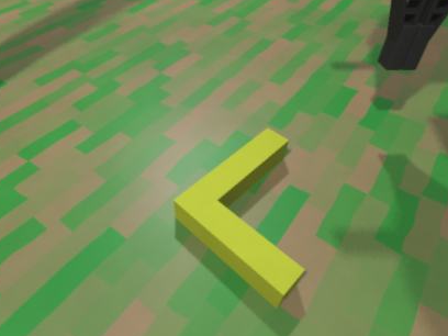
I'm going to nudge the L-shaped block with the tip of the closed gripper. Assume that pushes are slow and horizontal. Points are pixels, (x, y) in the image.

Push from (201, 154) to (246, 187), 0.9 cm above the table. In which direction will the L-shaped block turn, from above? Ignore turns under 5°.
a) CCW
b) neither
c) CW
c
